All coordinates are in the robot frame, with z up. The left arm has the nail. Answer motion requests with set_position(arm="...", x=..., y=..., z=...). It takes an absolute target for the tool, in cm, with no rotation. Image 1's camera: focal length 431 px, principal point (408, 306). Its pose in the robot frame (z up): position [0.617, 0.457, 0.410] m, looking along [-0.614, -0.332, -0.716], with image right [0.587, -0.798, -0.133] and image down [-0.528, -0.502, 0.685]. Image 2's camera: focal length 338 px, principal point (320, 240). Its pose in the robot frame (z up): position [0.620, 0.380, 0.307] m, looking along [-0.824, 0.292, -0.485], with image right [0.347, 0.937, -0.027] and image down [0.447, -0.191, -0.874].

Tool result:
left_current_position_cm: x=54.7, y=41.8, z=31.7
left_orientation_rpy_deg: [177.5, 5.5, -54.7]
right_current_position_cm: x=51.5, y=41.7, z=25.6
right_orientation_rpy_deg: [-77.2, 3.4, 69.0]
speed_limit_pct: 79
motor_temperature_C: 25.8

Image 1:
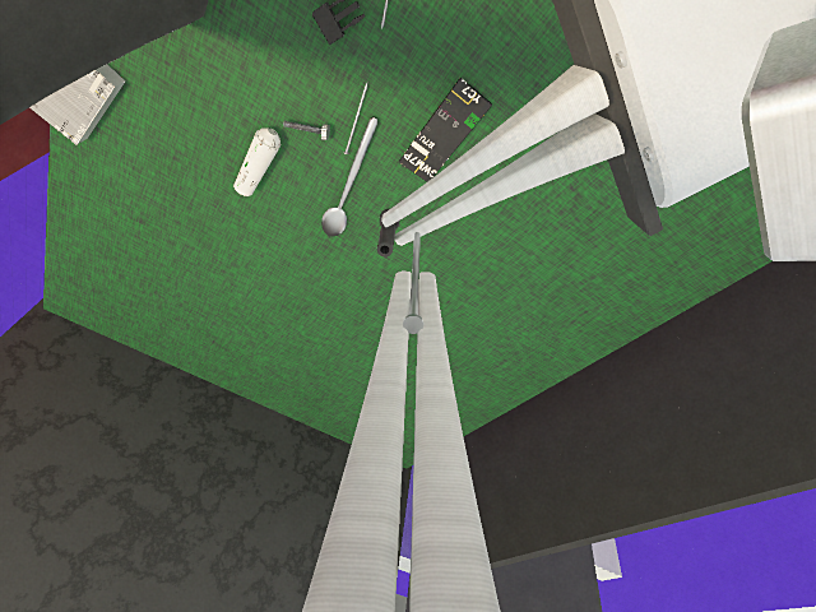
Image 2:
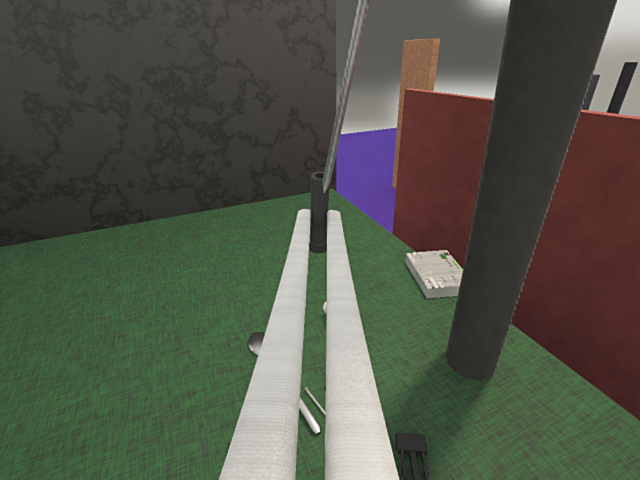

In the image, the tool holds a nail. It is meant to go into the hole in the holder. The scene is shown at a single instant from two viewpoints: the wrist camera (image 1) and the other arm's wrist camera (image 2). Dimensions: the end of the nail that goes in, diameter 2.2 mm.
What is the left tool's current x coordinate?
54.7 cm
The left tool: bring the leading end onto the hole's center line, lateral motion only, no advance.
set_position(arm="left", x=53.2, y=42.3, z=32.0)
